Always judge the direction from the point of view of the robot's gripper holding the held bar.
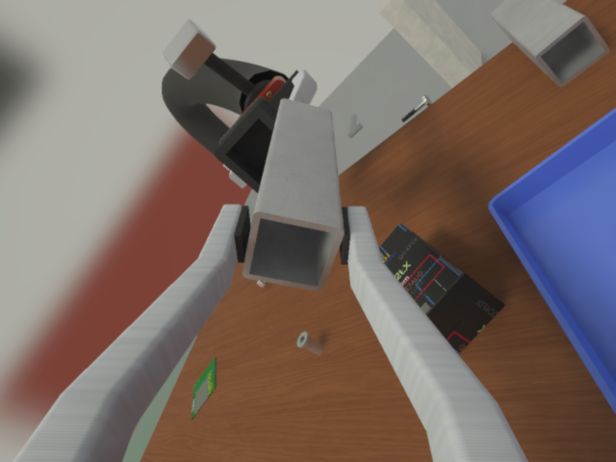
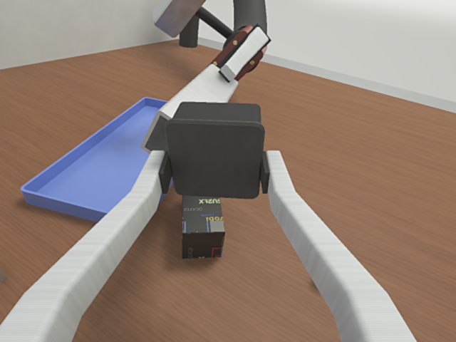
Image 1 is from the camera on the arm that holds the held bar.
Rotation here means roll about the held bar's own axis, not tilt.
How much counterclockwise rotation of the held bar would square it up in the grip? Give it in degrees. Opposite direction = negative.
13

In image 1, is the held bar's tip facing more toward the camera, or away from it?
away

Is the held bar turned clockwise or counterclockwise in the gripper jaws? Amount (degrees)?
clockwise, 13°
